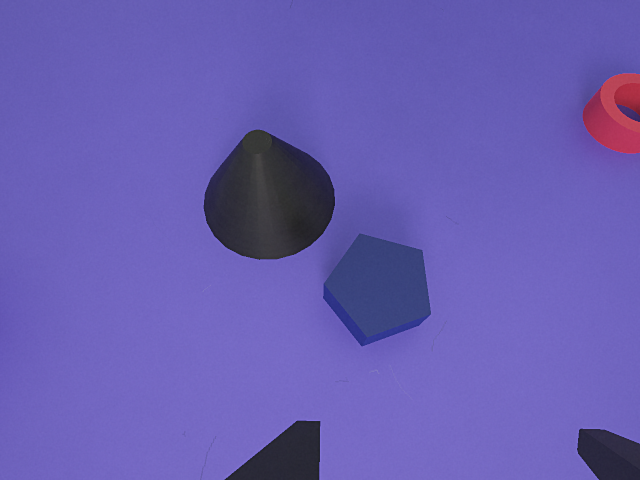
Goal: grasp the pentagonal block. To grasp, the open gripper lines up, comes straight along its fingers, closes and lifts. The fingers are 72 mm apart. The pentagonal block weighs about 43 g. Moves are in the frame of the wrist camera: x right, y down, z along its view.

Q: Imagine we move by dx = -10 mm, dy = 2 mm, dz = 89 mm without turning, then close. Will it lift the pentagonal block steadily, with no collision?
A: No

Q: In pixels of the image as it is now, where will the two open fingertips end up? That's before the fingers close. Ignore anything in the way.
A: (299, 353) and (445, 357)

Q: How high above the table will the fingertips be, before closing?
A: 8 mm

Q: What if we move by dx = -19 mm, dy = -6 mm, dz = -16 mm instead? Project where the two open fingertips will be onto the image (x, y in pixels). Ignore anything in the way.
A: (243, 438) and (541, 446)

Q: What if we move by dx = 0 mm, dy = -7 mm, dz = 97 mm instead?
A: (320, 331) and (460, 335)

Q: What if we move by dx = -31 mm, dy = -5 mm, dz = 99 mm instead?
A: (260, 334) and (398, 338)

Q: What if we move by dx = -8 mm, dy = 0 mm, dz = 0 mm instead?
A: (291, 432) and (549, 439)

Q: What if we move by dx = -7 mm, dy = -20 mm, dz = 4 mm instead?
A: (294, 357) and (544, 364)

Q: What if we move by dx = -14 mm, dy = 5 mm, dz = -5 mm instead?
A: (269, 461) and (539, 469)
